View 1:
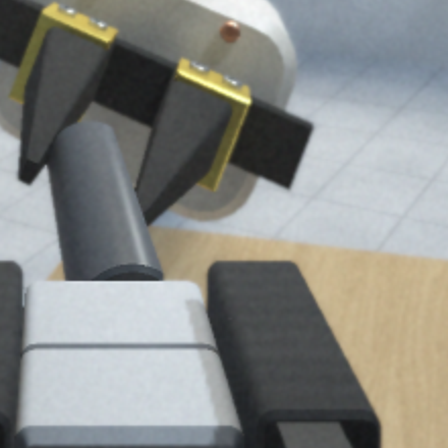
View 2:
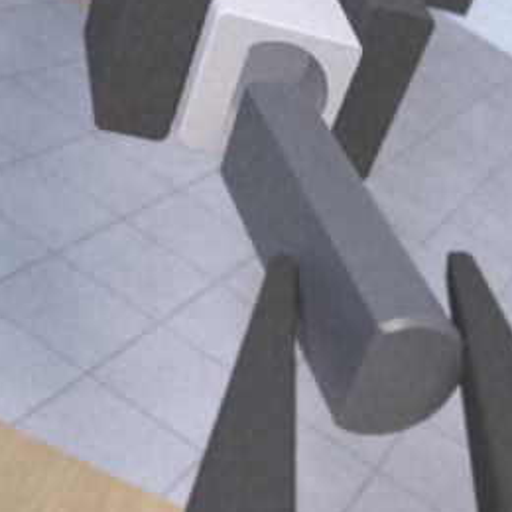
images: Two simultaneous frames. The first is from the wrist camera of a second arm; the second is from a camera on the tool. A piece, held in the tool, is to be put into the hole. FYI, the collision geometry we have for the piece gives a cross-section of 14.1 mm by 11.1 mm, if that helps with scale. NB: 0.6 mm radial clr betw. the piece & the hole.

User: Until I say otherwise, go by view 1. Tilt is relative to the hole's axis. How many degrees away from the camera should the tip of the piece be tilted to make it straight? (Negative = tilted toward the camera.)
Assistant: -3.9°
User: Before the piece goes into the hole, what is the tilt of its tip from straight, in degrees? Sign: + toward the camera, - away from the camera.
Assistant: -3.9°
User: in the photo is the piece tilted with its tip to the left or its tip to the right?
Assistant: right
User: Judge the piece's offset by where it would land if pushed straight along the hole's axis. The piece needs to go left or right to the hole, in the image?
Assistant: Left
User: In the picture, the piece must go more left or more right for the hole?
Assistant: More left
